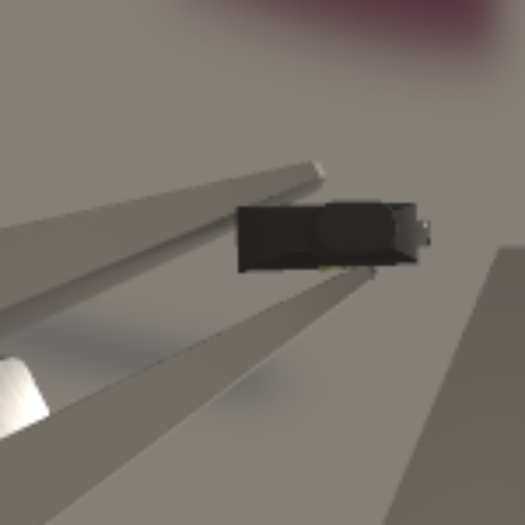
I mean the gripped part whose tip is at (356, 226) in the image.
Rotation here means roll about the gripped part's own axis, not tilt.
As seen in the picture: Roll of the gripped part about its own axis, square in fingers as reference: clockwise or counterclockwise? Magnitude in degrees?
Clockwise, 24°

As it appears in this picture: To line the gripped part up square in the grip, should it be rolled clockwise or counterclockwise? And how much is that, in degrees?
Counterclockwise, 24°

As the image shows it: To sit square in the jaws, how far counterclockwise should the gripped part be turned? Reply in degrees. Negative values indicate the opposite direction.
+24
